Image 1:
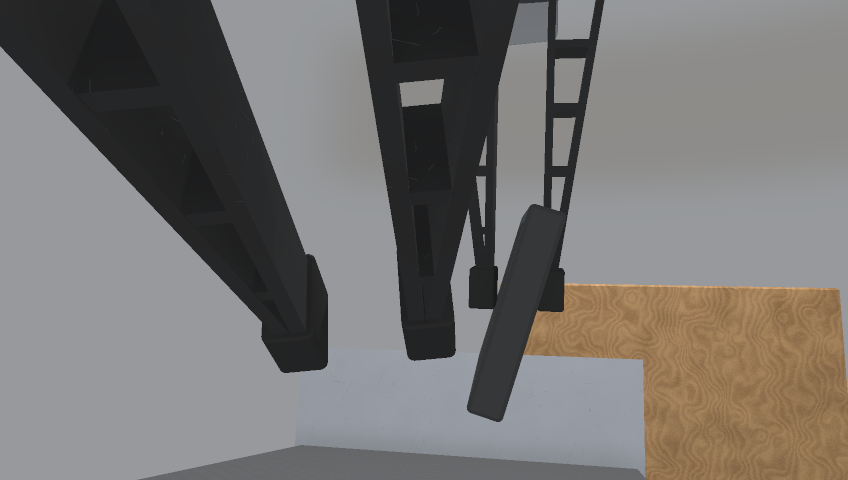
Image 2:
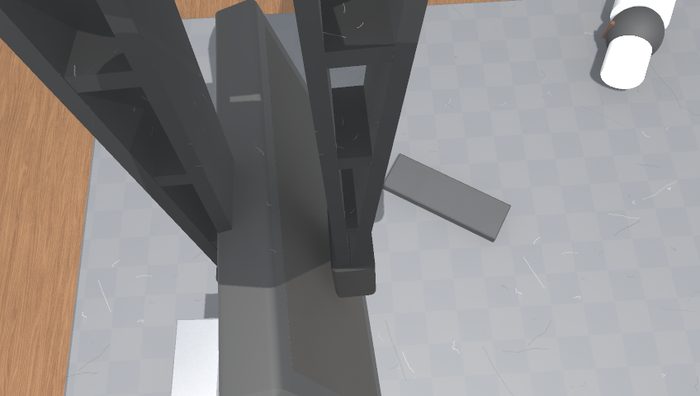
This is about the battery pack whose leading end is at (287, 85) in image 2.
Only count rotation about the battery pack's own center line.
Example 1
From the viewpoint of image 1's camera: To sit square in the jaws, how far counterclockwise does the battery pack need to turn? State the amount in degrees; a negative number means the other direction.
16
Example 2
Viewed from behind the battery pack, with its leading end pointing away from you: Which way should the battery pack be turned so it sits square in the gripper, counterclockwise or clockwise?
clockwise
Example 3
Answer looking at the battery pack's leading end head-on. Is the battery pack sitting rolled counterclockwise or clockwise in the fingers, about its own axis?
clockwise
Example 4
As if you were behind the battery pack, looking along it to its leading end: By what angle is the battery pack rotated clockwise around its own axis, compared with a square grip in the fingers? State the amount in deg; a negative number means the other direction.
-16
